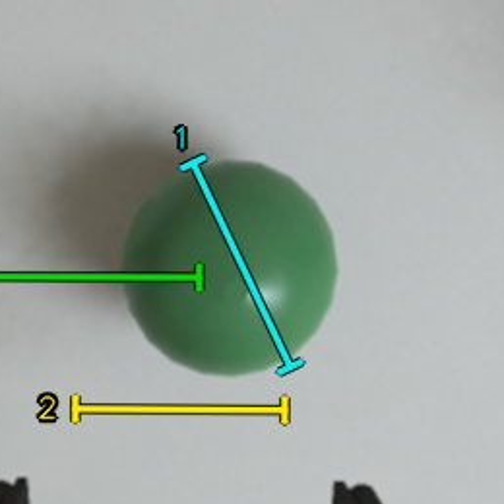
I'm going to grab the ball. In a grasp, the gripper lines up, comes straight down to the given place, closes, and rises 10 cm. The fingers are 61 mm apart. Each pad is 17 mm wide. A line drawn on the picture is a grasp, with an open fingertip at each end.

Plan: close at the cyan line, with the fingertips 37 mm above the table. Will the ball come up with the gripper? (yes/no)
yes
